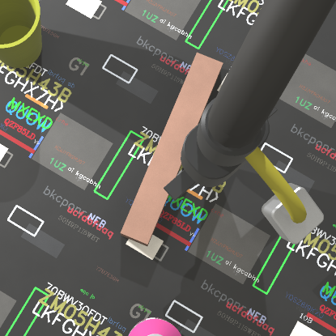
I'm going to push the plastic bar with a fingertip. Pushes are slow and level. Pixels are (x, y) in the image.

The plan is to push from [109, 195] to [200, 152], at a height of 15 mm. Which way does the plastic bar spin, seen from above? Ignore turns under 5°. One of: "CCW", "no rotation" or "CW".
CCW
